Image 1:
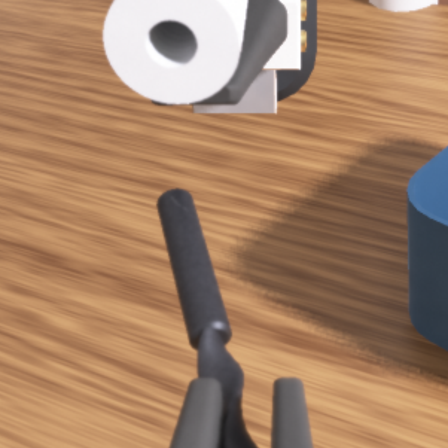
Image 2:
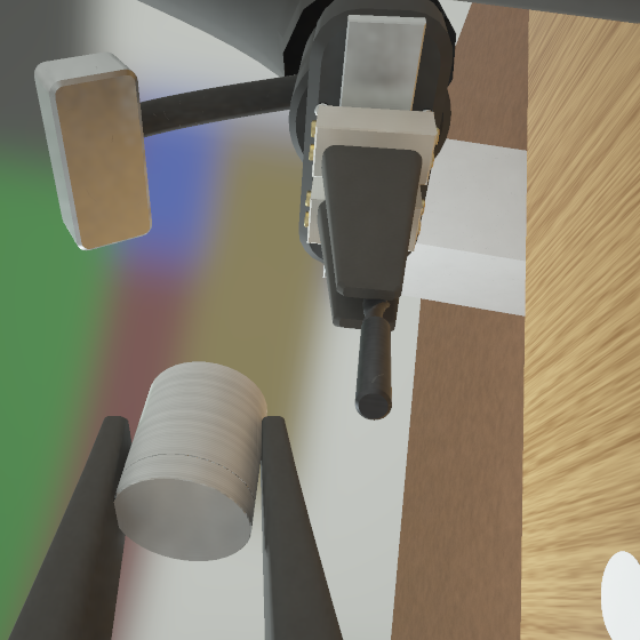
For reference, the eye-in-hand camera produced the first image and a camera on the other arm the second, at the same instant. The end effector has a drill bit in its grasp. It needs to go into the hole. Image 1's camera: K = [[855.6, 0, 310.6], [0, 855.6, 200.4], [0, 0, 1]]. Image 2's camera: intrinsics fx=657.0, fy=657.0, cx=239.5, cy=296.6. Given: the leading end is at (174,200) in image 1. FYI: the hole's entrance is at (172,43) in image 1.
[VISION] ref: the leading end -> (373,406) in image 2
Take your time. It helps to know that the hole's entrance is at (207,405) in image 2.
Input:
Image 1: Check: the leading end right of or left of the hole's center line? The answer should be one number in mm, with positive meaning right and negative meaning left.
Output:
6.5
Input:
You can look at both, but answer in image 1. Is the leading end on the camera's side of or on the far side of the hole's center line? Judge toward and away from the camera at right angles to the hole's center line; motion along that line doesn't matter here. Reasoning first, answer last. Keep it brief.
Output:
Image 1: leading end at (174,200), hole at (172,43)
Image 2: leading end at (373,406), hole at (207,405)
Let g be the gap along the axis, d the offset away from image 1's camera, and s the offset to the right in image 1
s ≈ 6.5 mm
In image 1 it looks 26.0 mm out along the axis: 0.44 g + 0.9 d - 0.05 s = 26.0
In image 2 it looks 6.2 mm out along the axis: 0.75 g + 0.31 d - 0.59 s = 6.2
Solving: g = 1.6 mm, d = 28.5 mm
Answer: far side
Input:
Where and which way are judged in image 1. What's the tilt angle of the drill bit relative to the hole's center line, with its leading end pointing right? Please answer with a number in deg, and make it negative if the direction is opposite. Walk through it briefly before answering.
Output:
Leading end at (174,200)
30 mm back along its center line: (206,323)
If it were straight, that would be at (149,317)
The difference has a component of 57.4 px right
At about 6.75 px/mm, that's 57.4 / 6.75 = 8.5 mm
Its tail end leans asin(8.5 / 30) = 16° that way, so its leading end points left
Answer: -16
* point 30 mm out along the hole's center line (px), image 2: (231,302)
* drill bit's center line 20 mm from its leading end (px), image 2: (374,355)
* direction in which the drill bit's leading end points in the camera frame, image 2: [-0.20, 0.36, -0.91]
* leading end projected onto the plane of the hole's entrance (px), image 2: (373,413)
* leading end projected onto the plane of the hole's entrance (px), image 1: (175,195)
